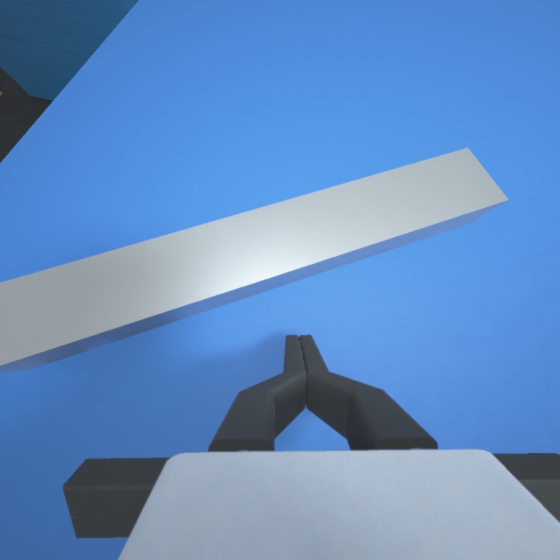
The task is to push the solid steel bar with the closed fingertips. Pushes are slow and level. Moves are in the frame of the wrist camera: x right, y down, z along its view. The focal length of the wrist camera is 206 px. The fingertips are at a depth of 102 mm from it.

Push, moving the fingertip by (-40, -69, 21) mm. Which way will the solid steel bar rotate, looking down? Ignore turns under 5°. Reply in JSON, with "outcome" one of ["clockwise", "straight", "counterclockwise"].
{"outcome": "clockwise"}

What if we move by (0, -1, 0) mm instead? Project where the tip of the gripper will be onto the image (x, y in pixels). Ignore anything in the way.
(298, 348)

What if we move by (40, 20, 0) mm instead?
(380, 391)

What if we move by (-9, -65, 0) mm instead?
(280, 220)
